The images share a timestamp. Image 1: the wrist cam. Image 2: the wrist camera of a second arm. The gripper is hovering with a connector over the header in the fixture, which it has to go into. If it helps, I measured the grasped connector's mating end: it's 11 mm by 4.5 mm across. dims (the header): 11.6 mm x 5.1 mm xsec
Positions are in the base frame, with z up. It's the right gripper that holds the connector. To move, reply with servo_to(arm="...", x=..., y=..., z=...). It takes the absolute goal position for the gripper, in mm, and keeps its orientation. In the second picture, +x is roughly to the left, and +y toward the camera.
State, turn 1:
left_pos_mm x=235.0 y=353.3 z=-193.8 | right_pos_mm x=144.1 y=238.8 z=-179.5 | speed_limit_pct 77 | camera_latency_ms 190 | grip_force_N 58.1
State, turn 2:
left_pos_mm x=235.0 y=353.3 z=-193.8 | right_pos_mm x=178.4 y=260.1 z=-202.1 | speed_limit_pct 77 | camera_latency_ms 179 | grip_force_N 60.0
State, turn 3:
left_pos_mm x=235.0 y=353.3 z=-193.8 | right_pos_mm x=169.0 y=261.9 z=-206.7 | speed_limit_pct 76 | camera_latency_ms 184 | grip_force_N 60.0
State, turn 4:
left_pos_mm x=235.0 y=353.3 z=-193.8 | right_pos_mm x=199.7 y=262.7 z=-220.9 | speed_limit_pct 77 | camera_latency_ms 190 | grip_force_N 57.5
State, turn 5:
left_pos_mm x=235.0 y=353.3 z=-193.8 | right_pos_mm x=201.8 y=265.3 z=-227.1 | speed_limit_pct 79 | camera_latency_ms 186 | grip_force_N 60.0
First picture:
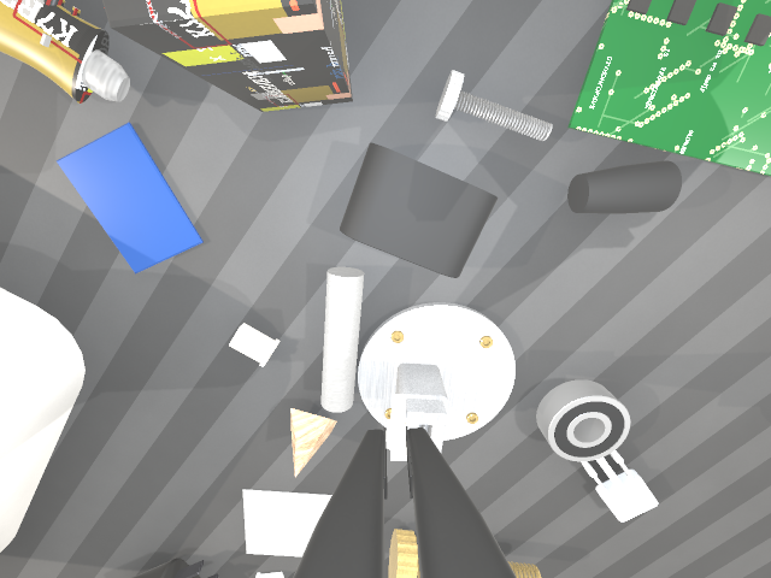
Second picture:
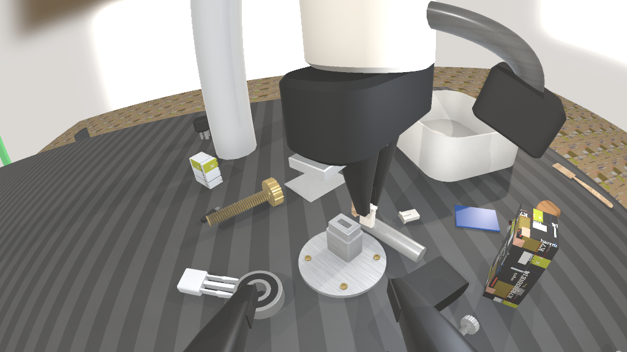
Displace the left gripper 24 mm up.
servo_to(arm="left", x=235.0, y=353.3, z=-169.8)

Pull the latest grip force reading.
60.0 N

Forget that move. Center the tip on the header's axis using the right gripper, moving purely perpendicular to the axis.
servo_to(arm="right", x=218.5, y=261.9, z=-227.1)
